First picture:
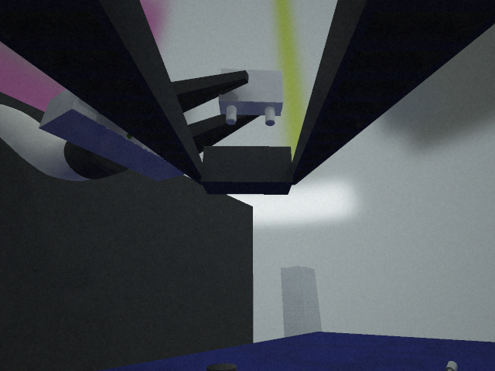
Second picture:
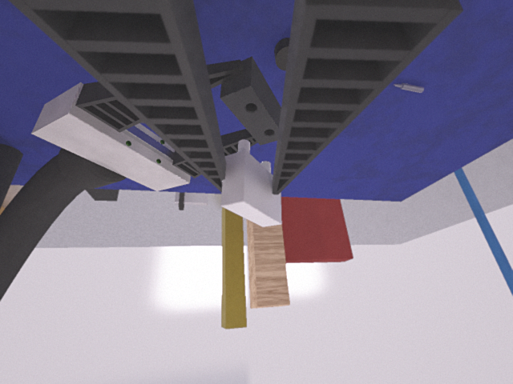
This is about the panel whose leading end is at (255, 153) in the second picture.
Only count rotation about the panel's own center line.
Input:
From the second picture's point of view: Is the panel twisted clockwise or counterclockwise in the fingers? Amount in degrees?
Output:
30 degrees counterclockwise
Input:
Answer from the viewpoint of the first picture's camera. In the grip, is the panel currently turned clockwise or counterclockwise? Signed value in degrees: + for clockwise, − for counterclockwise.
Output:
30
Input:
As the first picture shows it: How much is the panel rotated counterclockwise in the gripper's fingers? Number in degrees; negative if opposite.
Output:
-30
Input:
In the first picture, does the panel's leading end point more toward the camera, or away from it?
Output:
toward
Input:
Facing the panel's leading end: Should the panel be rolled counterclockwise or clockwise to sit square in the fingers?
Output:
counterclockwise
